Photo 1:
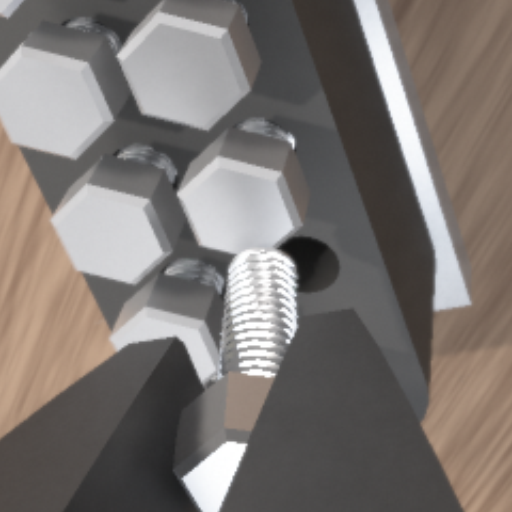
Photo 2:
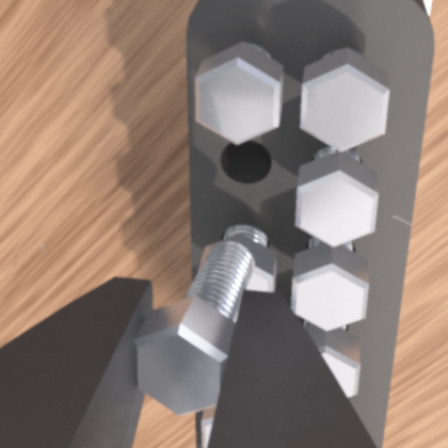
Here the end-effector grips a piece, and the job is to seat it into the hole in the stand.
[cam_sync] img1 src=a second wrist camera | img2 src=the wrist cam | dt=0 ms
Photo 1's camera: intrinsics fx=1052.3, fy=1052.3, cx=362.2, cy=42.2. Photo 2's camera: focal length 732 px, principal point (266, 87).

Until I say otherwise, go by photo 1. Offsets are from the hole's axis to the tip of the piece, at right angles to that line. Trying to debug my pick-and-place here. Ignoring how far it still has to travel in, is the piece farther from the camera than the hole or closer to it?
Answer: Closer
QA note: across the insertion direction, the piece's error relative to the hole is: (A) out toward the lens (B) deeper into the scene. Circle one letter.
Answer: A
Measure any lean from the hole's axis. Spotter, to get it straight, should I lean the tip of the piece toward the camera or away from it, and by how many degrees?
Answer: Away from the camera, 3°
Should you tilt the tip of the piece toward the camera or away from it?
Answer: away
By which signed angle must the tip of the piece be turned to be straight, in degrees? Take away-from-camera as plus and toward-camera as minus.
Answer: +3°
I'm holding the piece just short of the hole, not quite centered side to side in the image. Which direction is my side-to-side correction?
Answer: Rightward.
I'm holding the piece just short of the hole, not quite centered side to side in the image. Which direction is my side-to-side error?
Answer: Leftward.
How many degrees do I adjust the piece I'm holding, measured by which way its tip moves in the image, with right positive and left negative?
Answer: 9°
